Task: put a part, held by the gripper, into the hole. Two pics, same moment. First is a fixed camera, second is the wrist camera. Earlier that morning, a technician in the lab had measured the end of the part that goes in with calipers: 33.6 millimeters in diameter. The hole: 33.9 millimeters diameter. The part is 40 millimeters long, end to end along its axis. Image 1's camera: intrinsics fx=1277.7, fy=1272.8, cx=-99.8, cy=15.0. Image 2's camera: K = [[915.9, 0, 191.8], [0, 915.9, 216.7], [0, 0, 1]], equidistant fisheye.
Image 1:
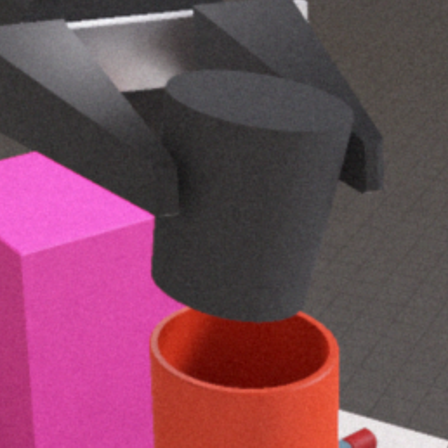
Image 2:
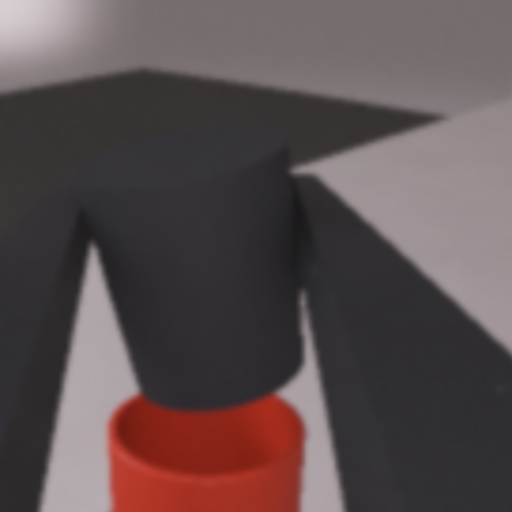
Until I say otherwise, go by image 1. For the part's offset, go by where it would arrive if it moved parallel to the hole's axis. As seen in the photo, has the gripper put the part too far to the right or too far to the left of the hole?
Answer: It has put it too far to the left.

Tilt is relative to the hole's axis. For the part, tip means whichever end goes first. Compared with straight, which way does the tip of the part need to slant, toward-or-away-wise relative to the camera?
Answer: Away from the camera

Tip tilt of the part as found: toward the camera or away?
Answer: As found, the tip is tilted 3° toward the camera.
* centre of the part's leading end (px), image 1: [226, 284]
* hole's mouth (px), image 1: [241, 343]
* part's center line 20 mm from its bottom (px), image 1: [242, 193]
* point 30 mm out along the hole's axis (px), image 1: [238, 208]
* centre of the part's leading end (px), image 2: [220, 368]
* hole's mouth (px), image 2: [206, 424]
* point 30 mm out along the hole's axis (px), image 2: [208, 276]
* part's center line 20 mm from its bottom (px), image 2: [201, 265]
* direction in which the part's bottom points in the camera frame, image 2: [0.18, 0.94, 0.30]
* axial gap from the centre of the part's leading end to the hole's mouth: 12.8 mm
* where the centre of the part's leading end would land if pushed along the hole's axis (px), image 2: [219, 428]
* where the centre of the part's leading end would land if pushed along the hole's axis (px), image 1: [228, 340]
